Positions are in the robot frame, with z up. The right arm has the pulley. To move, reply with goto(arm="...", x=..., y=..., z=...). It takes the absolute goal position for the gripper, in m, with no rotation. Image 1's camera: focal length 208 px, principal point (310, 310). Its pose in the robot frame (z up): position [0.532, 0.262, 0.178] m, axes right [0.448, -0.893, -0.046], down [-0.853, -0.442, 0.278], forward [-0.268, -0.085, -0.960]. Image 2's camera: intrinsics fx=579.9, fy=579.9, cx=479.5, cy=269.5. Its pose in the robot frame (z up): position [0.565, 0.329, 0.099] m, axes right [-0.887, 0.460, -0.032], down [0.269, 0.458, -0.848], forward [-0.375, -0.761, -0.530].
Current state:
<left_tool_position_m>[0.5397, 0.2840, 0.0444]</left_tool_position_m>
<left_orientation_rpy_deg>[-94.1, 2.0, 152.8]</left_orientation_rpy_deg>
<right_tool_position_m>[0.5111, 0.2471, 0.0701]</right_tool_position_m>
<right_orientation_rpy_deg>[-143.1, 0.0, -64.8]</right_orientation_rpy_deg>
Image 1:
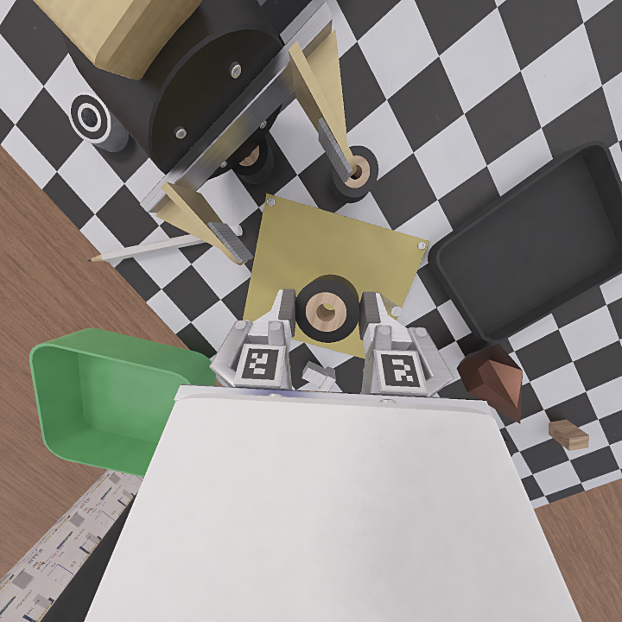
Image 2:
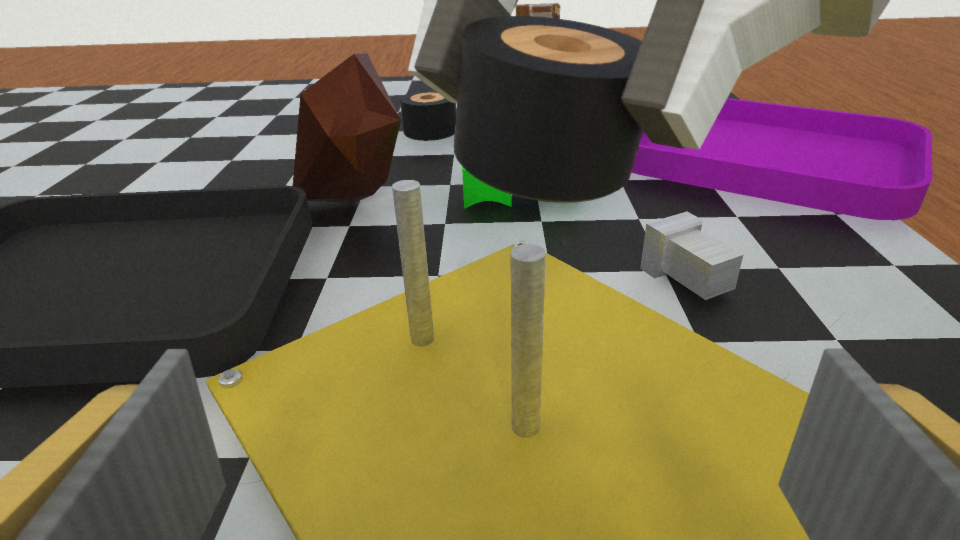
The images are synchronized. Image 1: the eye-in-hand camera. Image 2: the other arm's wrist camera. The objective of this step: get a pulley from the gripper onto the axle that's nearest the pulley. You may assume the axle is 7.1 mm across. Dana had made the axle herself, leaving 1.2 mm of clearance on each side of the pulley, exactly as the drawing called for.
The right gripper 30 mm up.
goto(arm="right", x=0.5111, y=0.2471, z=0.1001)
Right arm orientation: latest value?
[-143.1, 0.0, -64.8]
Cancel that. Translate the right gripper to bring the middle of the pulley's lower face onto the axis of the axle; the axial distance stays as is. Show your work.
Now at [0.5111, 0.2471, 0.0701]
Move by [0.0020, -0.0010, 0.0000]
x: 0.5111 + 0.0020 = 0.5131
y: 0.2471 - 0.0010 = 0.2461
z: 0.0701 + 0.0000 = 0.0701
=> goto(arm="right", x=0.5131, y=0.2461, z=0.0701)
